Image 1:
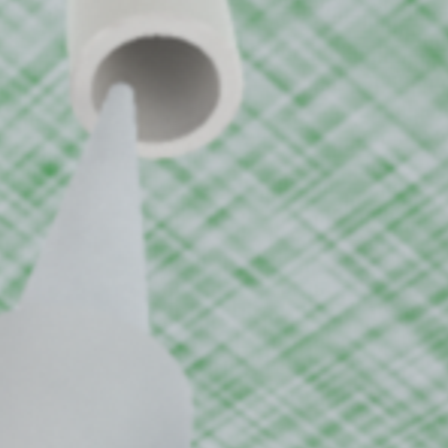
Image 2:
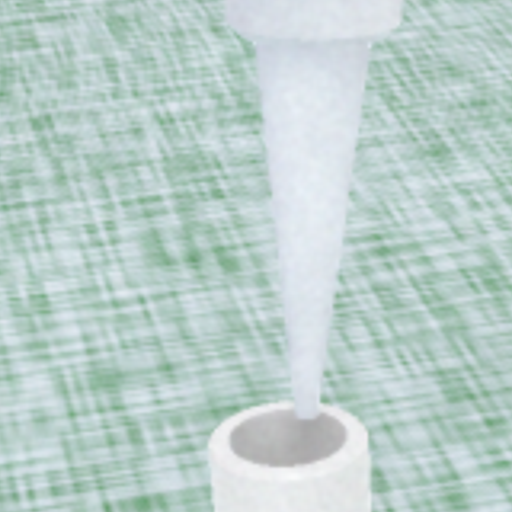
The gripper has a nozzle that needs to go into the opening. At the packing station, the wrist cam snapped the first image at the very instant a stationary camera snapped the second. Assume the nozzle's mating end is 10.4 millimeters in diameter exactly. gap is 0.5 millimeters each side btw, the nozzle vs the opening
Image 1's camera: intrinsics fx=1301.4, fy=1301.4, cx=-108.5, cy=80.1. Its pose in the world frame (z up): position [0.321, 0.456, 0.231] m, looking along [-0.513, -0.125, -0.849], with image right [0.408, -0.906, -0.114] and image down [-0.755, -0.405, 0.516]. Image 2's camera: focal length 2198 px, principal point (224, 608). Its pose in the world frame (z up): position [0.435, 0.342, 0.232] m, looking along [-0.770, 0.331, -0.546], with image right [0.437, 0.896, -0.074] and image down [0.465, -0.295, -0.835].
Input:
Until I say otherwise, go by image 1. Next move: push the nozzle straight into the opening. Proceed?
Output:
No. Swing the nozzle's tail end 7° right, pivoting on its tip. Shift the nozzle 3.0 mm right. Then push it straight in.
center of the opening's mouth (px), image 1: (155, 90)
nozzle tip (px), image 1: (121, 94)
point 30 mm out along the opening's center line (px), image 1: (181, 319)
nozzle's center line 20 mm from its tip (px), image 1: (97, 233)
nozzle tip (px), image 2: (306, 415)
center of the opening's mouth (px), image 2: (287, 437)
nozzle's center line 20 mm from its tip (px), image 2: (309, 210)
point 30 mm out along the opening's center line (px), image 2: (267, 134)
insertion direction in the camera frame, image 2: [0.07, 0.83, 0.55]
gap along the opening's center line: 0.9 mm
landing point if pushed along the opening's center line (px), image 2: (307, 424)
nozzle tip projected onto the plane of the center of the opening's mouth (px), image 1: (120, 88)

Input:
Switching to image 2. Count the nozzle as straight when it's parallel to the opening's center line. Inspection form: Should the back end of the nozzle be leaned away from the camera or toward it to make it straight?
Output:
The back end should be leaned 6° toward the camera.
